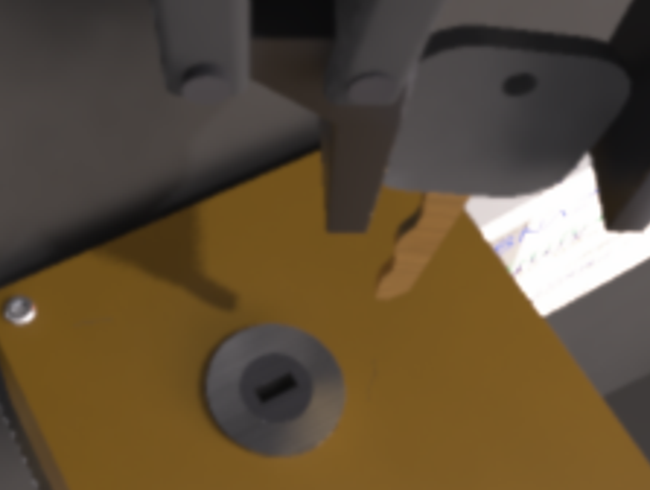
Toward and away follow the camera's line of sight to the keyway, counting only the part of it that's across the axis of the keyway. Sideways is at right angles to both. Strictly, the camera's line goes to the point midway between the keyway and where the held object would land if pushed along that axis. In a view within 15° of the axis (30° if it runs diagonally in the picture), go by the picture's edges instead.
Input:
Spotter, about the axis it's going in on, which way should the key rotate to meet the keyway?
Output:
Counterclockwise
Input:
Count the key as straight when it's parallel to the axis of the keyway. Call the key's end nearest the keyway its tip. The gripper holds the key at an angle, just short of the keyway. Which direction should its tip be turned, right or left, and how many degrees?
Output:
Right, 4.6 degrees
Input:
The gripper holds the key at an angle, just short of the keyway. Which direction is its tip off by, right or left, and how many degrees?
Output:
Left, 4.6 degrees
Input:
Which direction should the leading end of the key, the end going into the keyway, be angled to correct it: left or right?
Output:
right
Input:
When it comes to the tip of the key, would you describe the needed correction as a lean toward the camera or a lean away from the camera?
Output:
Away
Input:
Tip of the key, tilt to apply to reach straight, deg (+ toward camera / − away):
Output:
-6.6°
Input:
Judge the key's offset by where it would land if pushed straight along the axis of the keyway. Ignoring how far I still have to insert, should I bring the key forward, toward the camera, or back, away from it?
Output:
I should bring it forward.
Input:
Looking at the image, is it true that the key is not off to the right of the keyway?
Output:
No
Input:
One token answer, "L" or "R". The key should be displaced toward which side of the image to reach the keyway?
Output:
L
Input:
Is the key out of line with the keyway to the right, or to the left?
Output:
right
